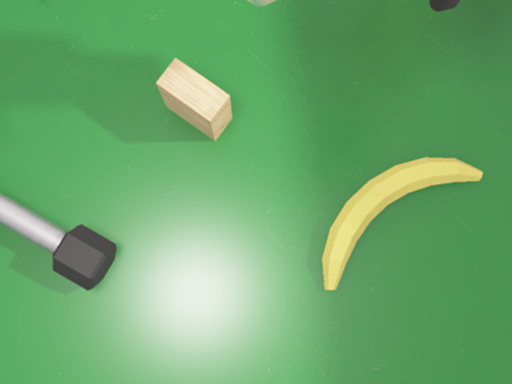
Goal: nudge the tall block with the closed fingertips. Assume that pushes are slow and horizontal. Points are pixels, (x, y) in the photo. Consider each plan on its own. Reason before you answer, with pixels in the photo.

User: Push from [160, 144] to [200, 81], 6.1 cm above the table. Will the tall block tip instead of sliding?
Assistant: Center of mass: [196, 101]
The push is 6.1 cm up, and the edge of the base is 1.4 cm past the center of mass.
Tipping takes table friction over about 0.2, and most tables have more.
Answer: Yes

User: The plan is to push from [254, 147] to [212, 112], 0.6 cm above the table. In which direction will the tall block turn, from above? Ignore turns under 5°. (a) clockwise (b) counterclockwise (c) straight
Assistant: Center of mass: [196, 101]
Looking along the push, its line passes 0.7 cm right of the center of mass.
Pushing on the right turns it counterclockwise.
Answer: b
